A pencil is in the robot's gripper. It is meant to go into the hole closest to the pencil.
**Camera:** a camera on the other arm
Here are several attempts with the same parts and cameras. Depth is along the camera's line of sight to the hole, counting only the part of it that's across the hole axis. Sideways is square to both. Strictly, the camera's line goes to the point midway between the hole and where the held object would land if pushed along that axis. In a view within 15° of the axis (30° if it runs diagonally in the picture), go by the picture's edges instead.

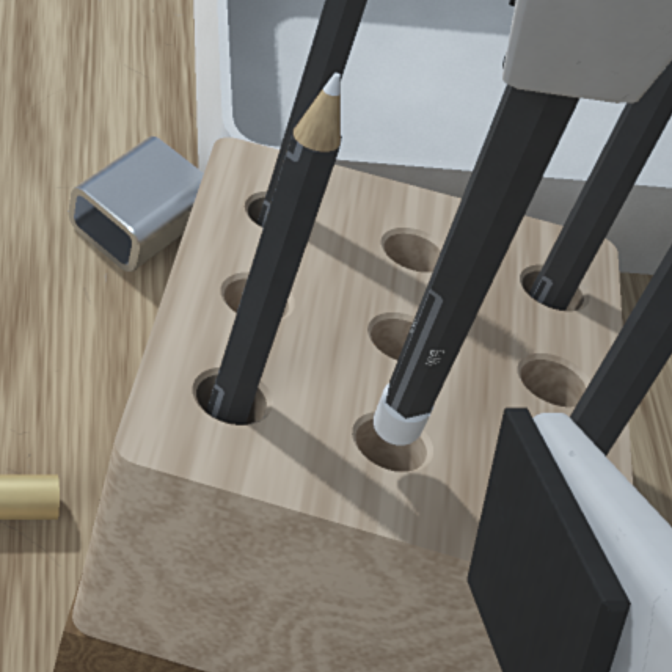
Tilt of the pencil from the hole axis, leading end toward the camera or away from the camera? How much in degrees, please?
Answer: away, 21 degrees
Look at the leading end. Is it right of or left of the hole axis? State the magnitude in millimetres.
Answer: left, 0.4 mm
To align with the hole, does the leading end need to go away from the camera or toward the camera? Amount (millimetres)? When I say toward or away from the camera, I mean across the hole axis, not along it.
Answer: away, 4.8 mm
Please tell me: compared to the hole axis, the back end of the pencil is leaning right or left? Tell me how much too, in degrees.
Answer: left, 1 degree
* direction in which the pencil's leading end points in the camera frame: [0.04, 0.44, 0.90]

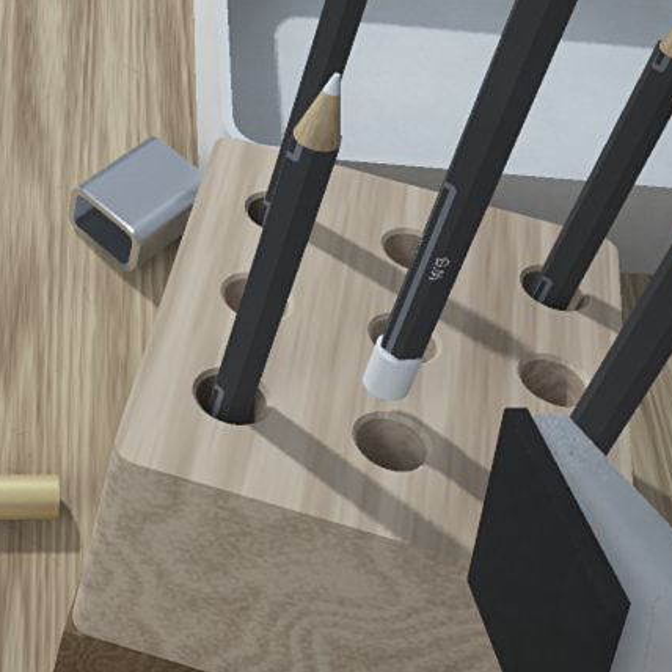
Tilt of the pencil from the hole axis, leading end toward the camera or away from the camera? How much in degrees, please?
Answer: away, 2 degrees
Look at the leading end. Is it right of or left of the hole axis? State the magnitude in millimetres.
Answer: left, 5.0 mm
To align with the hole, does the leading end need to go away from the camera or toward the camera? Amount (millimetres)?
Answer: toward, 6.2 mm
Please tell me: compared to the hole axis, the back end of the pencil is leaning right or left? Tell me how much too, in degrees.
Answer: left, 1 degree
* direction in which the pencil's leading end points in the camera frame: [-0.11, 0.67, 0.73]
